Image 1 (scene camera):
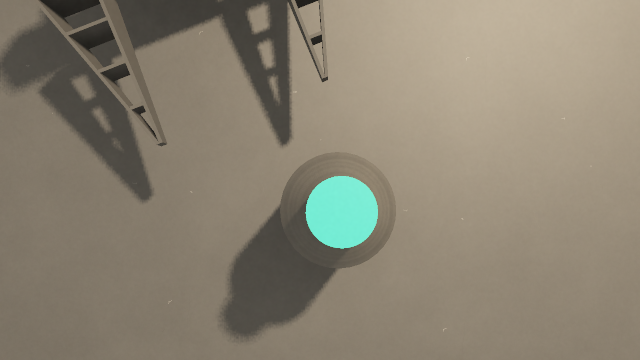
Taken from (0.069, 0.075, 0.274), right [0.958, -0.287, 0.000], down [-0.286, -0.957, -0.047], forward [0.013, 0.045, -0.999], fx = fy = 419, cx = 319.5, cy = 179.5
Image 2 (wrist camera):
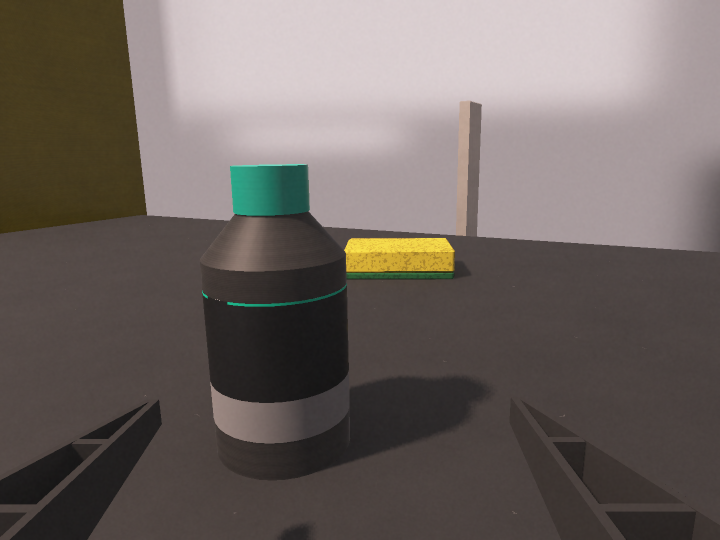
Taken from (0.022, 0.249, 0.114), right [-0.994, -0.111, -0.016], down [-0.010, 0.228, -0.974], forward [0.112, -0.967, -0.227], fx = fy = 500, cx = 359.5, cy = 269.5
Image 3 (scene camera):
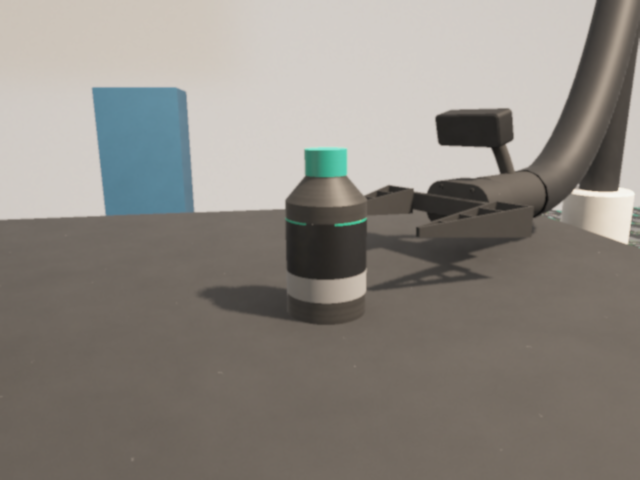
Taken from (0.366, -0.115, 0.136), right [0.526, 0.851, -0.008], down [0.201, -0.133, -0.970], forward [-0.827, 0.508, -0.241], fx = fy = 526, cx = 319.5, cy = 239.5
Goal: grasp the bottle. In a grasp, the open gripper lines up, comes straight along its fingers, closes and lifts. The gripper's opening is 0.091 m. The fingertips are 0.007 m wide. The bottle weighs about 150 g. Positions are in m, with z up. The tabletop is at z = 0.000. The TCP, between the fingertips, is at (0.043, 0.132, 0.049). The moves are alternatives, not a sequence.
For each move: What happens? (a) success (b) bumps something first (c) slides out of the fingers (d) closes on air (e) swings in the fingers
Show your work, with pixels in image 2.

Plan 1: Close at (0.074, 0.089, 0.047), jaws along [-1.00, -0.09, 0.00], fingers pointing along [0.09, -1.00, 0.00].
Open fingertips: (138, 353) and (395, 351)
Their height above the table: 0.047 m
Way in: clear.
The fingers overlap it by 0.006 m from their tips.
They meet a corner or a slope.
That's too steep for friction to hold.
Answer: c

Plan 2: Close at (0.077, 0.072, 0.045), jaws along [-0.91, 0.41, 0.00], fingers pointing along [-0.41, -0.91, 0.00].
Open fingertips: (191, 320) and (376, 361)
Their height above the table: 0.045 m
Way in: clear.
The fingers overlap it by 0.024 m from their tips.
Width at the pads: 0.053 m
Once gripped, the pads press on it about 5° from head-on.
Weight: about 150 g
Center of mass: (278, 332)
The pads can hold that.
Answer: a

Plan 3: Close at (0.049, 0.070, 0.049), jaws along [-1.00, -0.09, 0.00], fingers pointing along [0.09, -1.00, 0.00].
Open fingertips: (227, 329) and (464, 327)
Their height above the table: 0.049 m
Way in: a finger hits the bottle at (216, 353).
Answer: b

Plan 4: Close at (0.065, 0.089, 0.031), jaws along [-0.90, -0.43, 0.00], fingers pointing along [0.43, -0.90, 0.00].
Open fingertips: (158, 418) and (410, 375)
Their height above the table: 0.031 m
Way in: clear.
The fingers overlap it by 0.004 m from their tips.
They meet a corner or a slope.
That's too steep for friction to hold.
Answer: c

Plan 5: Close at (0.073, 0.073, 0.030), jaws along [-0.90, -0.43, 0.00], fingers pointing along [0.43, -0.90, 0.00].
Open fingertips: (160, 397) and (392, 360)
Their height above the table: 0.030 m
Way in: clear.
The fingers overlap it by 0.022 m from their tips.
Width at the pads: 0.052 m
Once gripped, the pads press on it about 15° from head-on.
Weight: about 150 g
Center of mass: (278, 332)
The pads can hold that.
Answer: a

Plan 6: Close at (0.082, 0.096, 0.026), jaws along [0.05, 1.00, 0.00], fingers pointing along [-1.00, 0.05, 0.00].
Open fingertips: (177, 501) and (283, 362)
Their height above the table: 0.026 m
Way in: a finger hits the bottle at (250, 352).
Answer: b

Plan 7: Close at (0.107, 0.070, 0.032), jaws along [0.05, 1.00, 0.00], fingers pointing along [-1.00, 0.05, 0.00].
Open fingertips: (137, 427) and (246, 329)
Their height above the table: 0.032 m
Way in: clear.
Between the pads: nothing. They close 0.004 m short of it.
Answer: d

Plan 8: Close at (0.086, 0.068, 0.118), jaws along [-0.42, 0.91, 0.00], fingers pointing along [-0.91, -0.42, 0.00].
Open fingertips: (231, 147) and (257, 141)
Their height above the table: 0.118 m
Way in: clear.
Between the pads: nothing. They close 0.004 m to the side of it.
Answer: d
